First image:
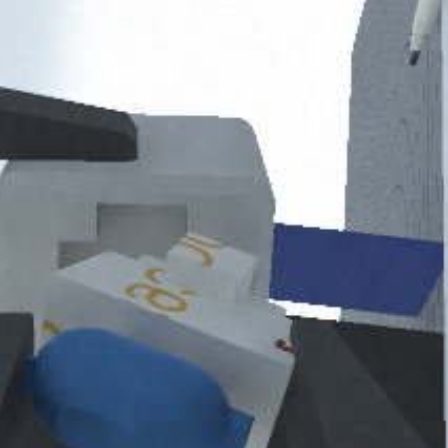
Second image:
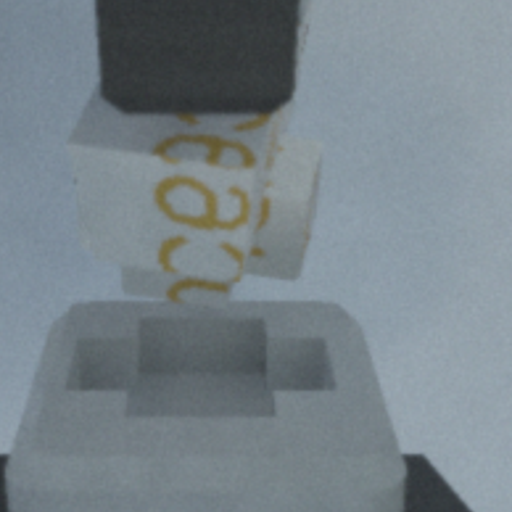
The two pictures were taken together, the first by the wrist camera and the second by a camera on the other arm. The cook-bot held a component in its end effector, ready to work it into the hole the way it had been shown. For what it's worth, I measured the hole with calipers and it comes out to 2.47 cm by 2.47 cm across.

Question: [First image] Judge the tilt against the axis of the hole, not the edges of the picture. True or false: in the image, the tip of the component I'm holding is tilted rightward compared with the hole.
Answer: True
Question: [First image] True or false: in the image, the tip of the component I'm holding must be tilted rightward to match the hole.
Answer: False
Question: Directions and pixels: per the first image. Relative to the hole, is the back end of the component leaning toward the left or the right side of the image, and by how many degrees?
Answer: Toward the left side, 21 degrees
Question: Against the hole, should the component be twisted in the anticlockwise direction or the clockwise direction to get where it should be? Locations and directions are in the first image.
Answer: anticlockwise
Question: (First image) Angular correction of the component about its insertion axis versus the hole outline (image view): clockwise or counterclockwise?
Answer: counterclockwise
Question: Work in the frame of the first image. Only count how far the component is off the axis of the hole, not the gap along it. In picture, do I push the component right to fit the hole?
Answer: No
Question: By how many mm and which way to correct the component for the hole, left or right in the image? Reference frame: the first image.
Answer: 9.6 mm left
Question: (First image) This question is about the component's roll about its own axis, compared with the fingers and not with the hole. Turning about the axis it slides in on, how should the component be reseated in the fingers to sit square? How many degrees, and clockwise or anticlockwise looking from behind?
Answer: 12 degrees anticlockwise
